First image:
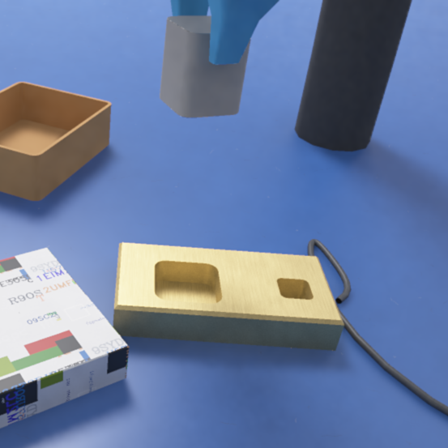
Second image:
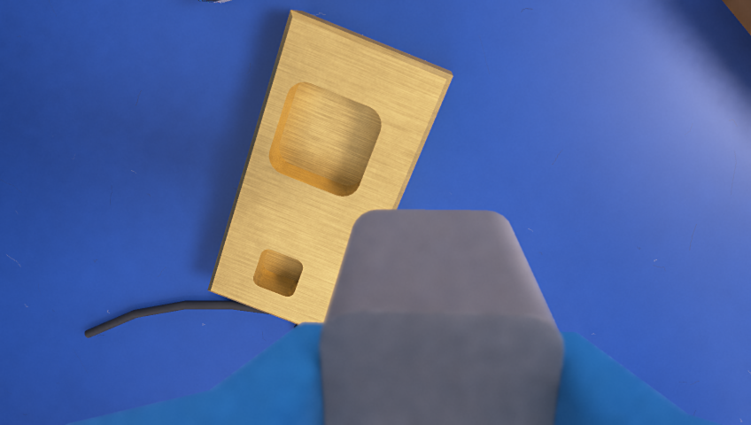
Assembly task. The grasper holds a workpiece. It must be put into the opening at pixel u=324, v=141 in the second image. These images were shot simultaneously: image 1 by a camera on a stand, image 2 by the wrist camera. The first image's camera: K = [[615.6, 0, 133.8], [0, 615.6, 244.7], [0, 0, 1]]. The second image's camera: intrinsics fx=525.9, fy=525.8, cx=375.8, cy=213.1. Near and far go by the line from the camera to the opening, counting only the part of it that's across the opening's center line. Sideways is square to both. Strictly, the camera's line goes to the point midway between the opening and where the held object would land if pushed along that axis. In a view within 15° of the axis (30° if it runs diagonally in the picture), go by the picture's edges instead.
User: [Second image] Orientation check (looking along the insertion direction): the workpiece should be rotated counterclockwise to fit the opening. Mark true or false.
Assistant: False
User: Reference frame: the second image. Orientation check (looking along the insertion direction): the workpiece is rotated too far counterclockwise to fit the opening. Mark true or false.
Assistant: True
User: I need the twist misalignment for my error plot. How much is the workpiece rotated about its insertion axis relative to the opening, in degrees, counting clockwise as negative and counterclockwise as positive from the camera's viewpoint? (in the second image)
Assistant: 22°
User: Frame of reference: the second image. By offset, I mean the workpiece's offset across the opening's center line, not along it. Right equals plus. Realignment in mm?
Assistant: -43.0 mm
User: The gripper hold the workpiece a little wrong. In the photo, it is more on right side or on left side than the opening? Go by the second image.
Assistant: Right side
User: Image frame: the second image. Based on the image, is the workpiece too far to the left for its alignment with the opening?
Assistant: No
